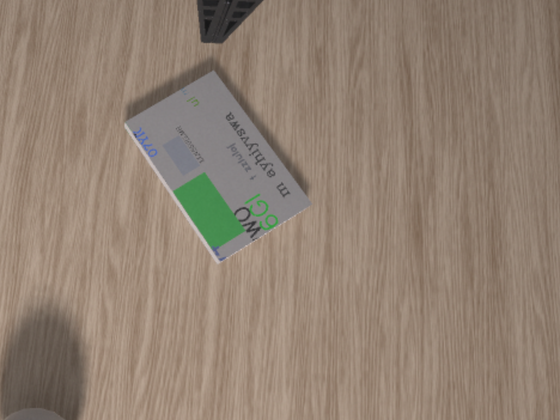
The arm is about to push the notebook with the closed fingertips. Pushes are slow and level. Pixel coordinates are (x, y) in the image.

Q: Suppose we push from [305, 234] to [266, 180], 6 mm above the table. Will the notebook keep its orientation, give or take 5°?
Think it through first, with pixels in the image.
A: In the image, it goes mostly up.
The center of mass is at [215, 164].
The push's line passes right of the center of mass.
Pushing up, right of the center of mass, turns it counterclockwise.
Answer: No
